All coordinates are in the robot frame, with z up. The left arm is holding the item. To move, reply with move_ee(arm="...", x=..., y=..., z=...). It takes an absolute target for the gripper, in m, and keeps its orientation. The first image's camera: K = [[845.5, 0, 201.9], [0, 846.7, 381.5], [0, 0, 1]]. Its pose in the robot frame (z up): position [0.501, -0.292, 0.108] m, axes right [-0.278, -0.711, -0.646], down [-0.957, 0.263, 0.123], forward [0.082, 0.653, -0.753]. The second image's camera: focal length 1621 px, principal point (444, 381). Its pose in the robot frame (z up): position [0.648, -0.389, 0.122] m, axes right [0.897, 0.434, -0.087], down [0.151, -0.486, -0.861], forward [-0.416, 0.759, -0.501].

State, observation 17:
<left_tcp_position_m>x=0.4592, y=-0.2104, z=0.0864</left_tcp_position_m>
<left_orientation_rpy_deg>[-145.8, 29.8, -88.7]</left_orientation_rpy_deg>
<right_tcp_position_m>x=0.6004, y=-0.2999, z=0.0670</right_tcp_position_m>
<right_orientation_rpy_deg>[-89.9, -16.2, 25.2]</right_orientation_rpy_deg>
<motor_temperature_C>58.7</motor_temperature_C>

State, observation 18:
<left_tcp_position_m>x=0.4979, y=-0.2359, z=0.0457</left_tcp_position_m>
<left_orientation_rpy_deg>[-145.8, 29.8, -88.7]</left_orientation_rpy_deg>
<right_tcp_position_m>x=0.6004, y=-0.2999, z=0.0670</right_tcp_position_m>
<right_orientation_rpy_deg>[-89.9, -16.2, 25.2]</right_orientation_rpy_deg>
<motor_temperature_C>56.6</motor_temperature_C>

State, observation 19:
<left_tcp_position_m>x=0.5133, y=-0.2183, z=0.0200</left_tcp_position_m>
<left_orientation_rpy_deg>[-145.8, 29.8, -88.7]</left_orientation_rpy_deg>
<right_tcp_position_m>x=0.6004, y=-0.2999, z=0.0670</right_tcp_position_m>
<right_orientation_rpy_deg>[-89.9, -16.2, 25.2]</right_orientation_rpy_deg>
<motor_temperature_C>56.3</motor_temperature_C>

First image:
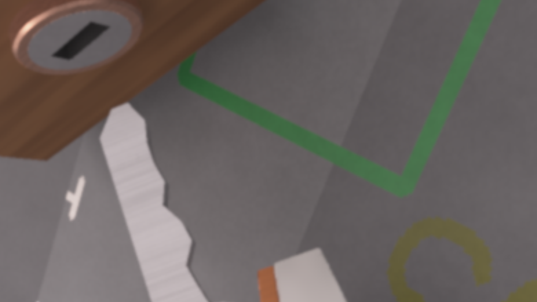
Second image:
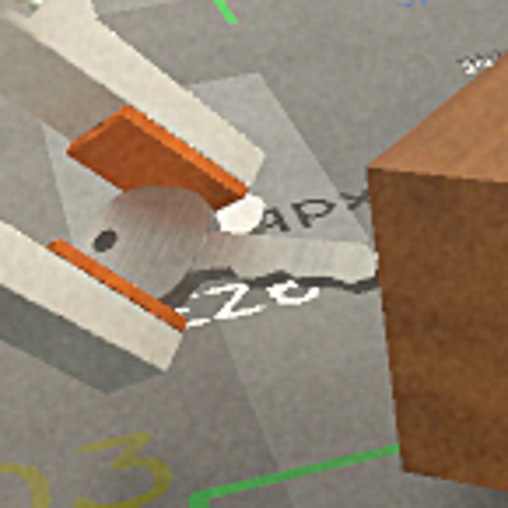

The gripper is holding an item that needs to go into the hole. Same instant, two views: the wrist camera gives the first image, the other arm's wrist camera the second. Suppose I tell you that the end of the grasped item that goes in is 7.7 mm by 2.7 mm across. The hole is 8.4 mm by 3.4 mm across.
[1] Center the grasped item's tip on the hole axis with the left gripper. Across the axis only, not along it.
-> move_ee(arm="left", x=0.5133, y=-0.2192, z=0.0253)

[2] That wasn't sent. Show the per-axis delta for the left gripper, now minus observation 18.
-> x=0.0154, y=0.0176, z=-0.0257
